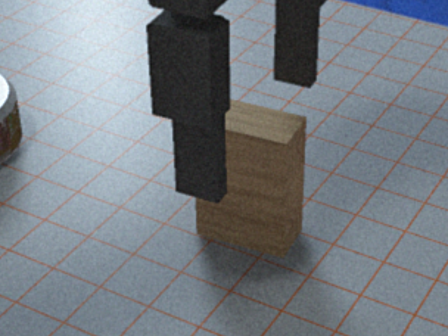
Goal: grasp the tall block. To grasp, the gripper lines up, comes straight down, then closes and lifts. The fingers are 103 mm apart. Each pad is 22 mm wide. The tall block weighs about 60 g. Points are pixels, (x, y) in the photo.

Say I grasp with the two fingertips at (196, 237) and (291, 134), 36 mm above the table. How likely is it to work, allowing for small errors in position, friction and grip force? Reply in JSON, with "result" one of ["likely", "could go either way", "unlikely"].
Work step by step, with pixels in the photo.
Way in: clear.
The fingers overlap it by 37 mm from their tips.
Width at the pads: 26 mm
Once gripped, the pads press on it head-on.
Weight: about 60 g
Center of mass: (249, 177), 1 mm horizontally from the middle of where it's gripped
The pads can hold that.
Answer: {"result": "likely"}
